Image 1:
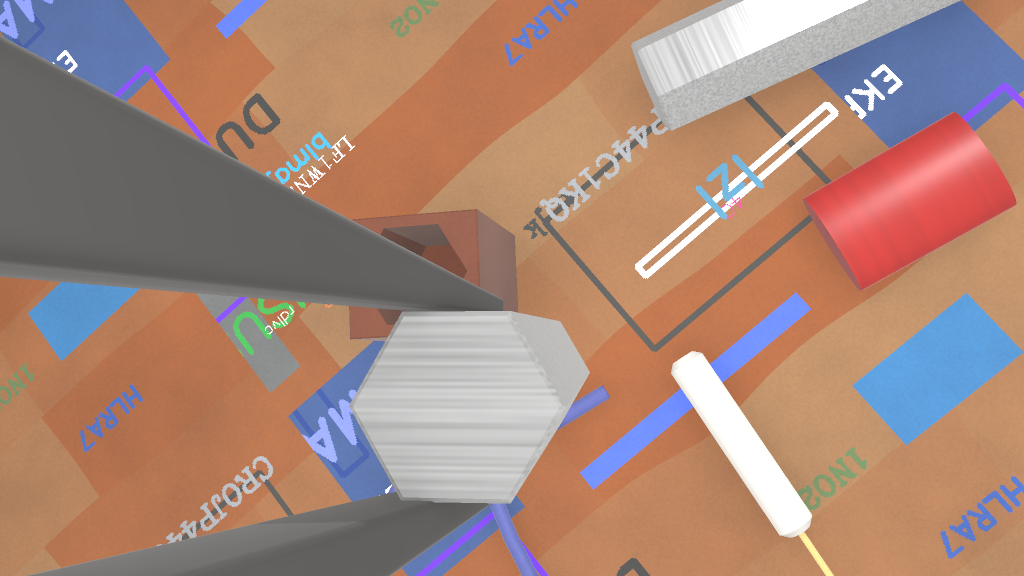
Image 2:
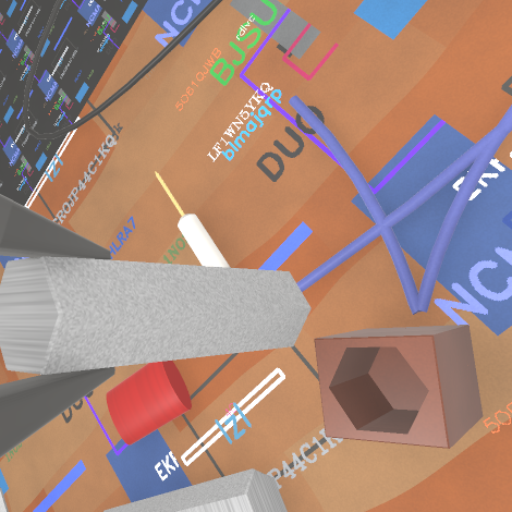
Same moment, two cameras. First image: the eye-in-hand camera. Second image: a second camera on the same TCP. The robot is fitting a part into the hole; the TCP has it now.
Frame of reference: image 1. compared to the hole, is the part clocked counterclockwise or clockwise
clockwise
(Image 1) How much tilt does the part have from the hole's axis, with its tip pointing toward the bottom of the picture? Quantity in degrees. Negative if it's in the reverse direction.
-2
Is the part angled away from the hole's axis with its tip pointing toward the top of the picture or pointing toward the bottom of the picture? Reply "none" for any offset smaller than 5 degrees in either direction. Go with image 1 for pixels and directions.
none
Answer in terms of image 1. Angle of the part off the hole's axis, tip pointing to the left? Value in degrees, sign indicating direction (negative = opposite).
5
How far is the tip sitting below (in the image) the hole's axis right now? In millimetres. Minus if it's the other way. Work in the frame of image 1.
24.7
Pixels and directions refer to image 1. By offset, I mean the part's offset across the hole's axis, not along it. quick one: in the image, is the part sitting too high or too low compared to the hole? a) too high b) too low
b
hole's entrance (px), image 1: [412, 274]
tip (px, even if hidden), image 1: [531, 372]
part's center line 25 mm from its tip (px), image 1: [519, 377]
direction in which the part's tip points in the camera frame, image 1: [0.11, 0.04, 0.99]
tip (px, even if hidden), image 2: [273, 309]
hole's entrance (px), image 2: [375, 389]
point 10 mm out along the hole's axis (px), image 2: [364, 394]
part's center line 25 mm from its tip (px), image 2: [229, 310]
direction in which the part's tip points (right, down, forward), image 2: [0.74, 0.06, 0.67]
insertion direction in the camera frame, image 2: [0.68, 0.04, 0.73]
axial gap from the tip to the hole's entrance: 1.3 mm
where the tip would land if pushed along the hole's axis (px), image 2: [275, 308]
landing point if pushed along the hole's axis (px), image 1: [532, 372]
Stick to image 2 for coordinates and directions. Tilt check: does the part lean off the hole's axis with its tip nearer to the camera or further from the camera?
nearer
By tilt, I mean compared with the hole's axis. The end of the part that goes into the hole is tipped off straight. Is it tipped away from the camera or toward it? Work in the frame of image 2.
toward
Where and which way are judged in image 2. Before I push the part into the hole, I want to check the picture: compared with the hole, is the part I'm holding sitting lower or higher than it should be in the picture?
higher
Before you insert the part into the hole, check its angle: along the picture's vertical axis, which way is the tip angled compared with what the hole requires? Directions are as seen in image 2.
Down
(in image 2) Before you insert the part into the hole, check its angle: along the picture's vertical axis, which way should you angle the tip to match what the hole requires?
Up
